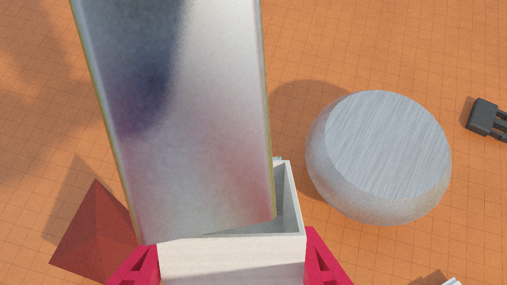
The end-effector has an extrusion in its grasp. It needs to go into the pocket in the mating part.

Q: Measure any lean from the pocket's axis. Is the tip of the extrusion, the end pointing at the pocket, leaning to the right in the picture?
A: Yes
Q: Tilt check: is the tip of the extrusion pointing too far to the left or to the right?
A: right
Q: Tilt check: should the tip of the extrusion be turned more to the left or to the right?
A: left
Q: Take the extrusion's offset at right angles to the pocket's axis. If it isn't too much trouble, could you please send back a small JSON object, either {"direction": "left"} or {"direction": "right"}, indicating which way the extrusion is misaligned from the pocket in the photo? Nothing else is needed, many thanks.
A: {"direction": "left"}
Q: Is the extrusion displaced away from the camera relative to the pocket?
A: No
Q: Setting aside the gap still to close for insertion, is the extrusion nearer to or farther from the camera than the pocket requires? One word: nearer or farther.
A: nearer
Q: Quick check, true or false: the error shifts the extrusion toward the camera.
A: True
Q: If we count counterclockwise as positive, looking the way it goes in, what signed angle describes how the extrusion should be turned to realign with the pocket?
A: -9°
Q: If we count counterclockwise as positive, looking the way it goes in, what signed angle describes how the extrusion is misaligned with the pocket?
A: 9°
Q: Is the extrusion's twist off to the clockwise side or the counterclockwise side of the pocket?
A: counterclockwise
